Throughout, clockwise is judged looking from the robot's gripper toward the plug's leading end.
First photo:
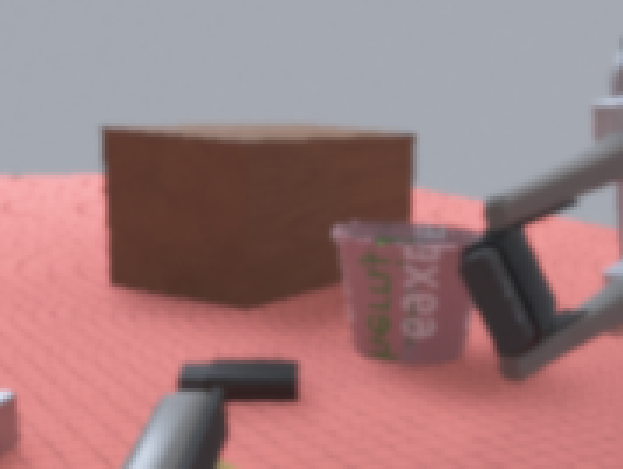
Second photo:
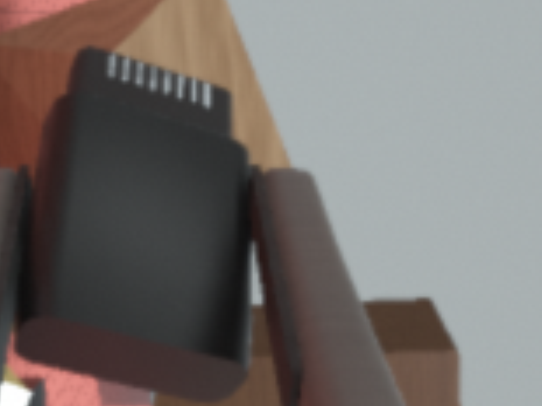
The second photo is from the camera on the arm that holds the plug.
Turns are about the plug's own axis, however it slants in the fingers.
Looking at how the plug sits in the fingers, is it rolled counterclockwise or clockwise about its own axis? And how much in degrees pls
clockwise, 20.6°
